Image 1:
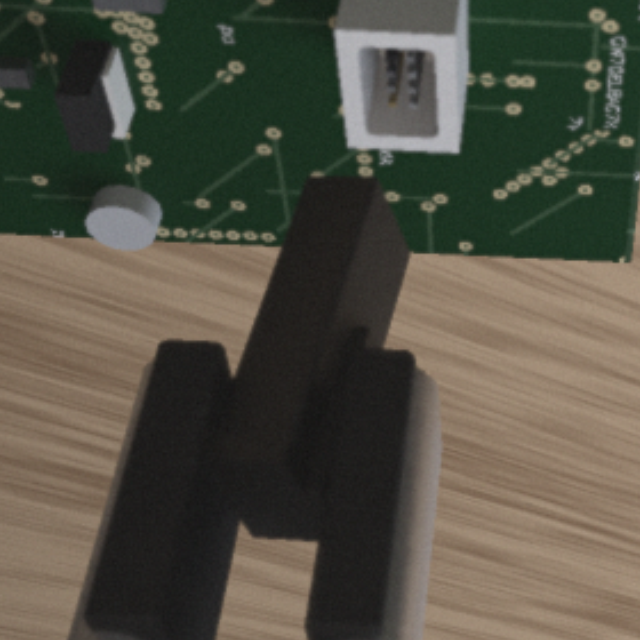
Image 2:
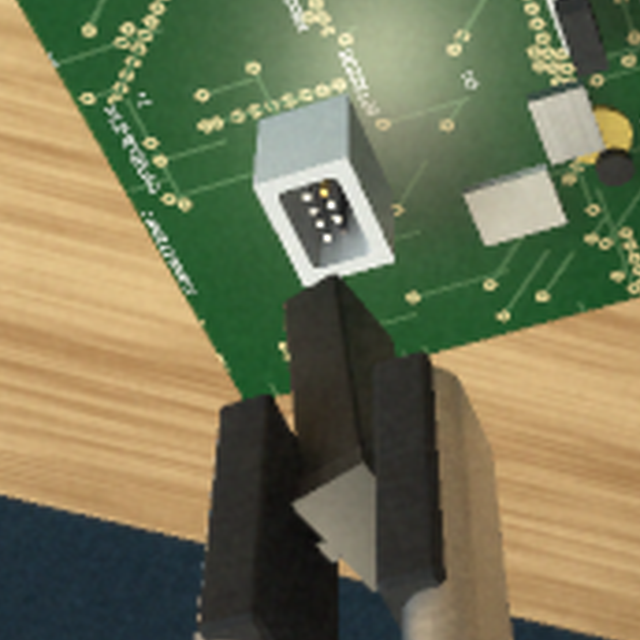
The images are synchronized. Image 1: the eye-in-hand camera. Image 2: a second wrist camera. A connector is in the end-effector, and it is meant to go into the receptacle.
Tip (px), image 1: (360, 215)
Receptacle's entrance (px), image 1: (399, 94)
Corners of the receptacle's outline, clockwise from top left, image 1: (357, 46), (434, 50), (438, 138), (366, 135)
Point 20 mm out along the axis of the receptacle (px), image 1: (372, 260)
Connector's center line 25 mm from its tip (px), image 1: (276, 475)
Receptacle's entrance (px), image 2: (325, 224)
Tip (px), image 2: (338, 321)
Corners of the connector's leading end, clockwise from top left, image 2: (280, 301), (335, 268), (395, 340), (341, 372)
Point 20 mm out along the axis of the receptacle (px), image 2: (321, 358)
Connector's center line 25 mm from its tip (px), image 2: (365, 509)
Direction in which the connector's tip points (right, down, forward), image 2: [-0.11, -0.40, 0.91]
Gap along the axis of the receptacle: 15.3 mm
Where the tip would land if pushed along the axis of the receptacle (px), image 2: (339, 221)
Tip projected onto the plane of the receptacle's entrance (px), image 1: (381, 91)

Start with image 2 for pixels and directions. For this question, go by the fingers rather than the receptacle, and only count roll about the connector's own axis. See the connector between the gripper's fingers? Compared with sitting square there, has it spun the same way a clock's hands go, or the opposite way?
It has spun the opposite way to a clock's hands, by 13°.

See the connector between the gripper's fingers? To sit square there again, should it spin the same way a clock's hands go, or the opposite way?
It should spin the same way as a clock's hands, by 13°.

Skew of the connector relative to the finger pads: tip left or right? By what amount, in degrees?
Left, 7°

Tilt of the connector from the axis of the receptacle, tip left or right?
Left

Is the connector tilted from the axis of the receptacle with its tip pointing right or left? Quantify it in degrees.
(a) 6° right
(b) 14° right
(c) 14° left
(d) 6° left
d

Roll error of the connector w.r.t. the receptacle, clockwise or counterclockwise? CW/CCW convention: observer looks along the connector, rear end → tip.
Counterclockwise

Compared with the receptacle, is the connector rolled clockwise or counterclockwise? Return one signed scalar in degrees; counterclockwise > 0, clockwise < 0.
+12

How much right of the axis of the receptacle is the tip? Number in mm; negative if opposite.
+1.6

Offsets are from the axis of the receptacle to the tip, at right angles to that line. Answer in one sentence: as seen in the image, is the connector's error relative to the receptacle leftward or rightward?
Its error is rightward.

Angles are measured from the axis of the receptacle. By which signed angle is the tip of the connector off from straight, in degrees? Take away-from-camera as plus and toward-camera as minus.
+6°

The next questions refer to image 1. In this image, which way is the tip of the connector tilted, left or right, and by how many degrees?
Right, 7 degrees

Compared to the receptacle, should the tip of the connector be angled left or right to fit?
Left.
